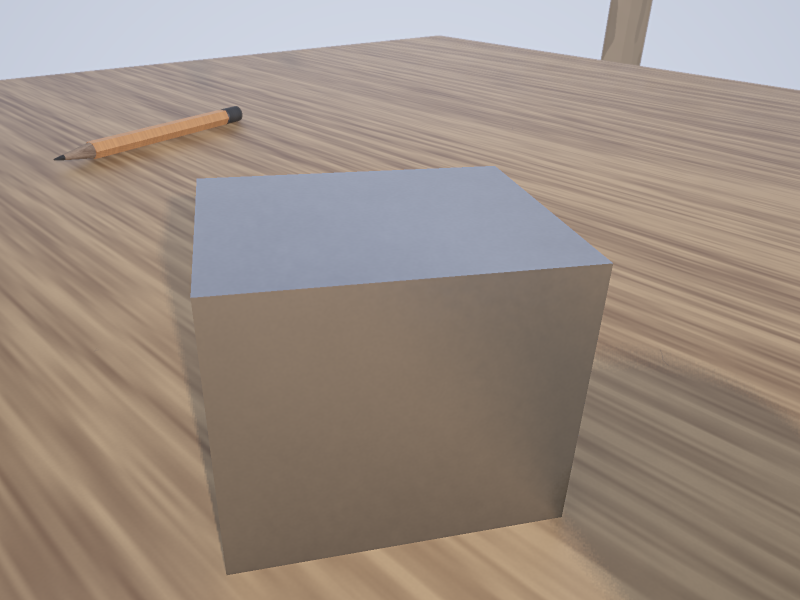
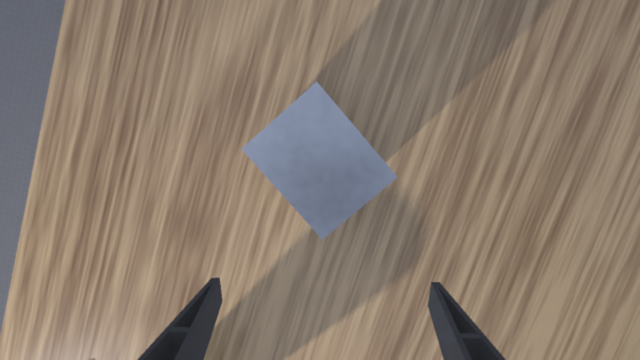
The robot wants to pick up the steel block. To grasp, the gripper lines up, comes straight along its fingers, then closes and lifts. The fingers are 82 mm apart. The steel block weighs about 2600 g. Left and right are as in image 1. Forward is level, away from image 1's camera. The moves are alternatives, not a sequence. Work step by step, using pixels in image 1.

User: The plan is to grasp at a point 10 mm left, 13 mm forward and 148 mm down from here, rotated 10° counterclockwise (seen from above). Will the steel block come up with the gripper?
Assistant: Open fingertips: [445, 517] and [513, 324]
Their height above the table: 19 mm
Way in: clear.
The fingers overlap it by 52 mm from their tips.
They meet a corner or a slope.
That's too steep for friction to hold.
Answer: No.

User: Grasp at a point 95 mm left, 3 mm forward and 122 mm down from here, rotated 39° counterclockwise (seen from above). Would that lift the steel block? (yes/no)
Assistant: Open fingertips: [138, 249] and [69, 450]
Their height above the table: 45 mm
Way in: clear.
Between the pads: nothing. They close 6 mm to the side of it.
Answer: no
